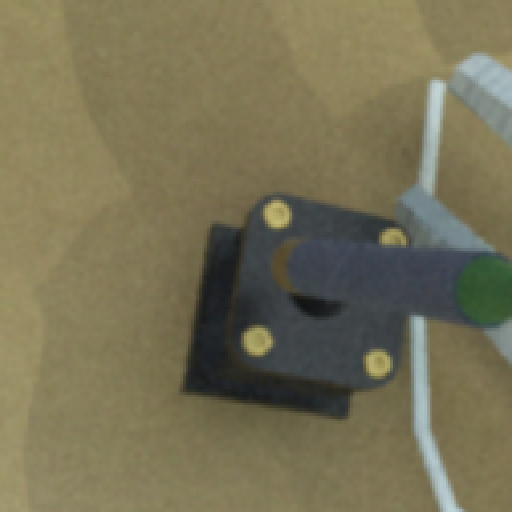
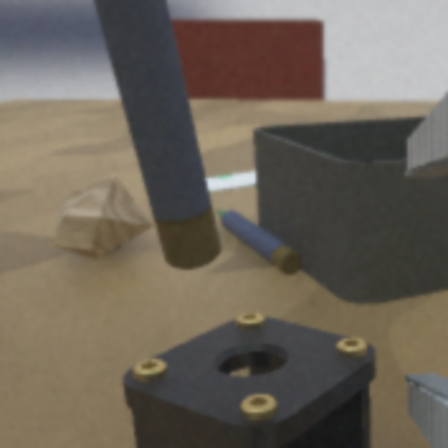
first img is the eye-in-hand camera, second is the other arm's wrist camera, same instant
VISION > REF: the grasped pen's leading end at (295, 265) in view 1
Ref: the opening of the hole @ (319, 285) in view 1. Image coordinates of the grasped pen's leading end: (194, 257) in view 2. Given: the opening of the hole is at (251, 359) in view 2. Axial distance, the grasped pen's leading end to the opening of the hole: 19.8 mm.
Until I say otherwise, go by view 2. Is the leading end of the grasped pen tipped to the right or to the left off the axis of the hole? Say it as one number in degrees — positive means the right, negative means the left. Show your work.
Leading end at (194, 257)
30 mm back along its center line: (157, 108)
If it were straight, that would be at (180, 98)
The difference has a component of 22.3 px to the left
At about 5.92 px/mm, that's 22.3 / 5.92 = 3.8 mm
Its rear end leans asin(3.8 / 30) = 7° that way, so its leading end points to the right
Answer: 7

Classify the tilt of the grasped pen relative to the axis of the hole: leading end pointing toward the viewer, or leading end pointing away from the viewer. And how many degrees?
13° away

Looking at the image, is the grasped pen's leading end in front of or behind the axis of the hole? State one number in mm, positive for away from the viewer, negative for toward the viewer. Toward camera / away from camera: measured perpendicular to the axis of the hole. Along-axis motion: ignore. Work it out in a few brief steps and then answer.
View 2: leading end at (194, 257), hole at (251, 359)
View 1: leading end at (295, 265), hole at (319, 285)
Let g be the gap along the axis, d the offset away from view 2's camera, and s the offset to the right in view 2
s ≈ -9.4 mm
In view 2 it looks 20.4 mm out along the axis: 0.91 g + 0.42 d + 0.01 s = 20.4
In view 1 it looks -6.0 mm across the axis (down is positive): -1.0 d - 0.01 s = -6.0
Solving: g = 19.7 mm, d = 6.1 mm
Answer: 6.1

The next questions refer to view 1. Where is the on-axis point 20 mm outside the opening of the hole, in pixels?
(349, 265)

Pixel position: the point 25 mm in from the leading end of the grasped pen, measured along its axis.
(338, 271)

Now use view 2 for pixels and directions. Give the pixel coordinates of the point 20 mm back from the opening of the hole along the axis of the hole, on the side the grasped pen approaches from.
(245, 261)

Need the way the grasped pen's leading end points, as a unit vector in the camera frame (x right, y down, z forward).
[0.06, 0.85, 0.52]

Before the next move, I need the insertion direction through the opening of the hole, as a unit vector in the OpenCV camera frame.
[0.00, 0.96, 0.29]

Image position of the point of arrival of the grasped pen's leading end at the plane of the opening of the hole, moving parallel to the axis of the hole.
(202, 351)

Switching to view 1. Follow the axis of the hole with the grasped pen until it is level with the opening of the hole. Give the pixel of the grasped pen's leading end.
(269, 286)

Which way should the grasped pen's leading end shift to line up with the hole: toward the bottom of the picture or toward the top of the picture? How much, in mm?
1.3 mm up

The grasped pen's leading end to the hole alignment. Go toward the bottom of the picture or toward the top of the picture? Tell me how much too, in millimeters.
1.3 mm up
